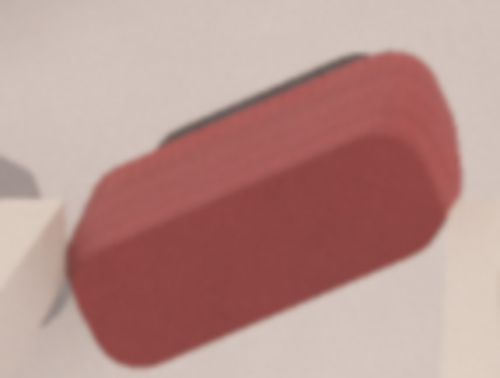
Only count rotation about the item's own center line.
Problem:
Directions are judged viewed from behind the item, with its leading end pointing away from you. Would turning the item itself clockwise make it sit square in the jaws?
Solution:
yes
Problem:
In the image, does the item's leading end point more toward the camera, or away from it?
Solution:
away
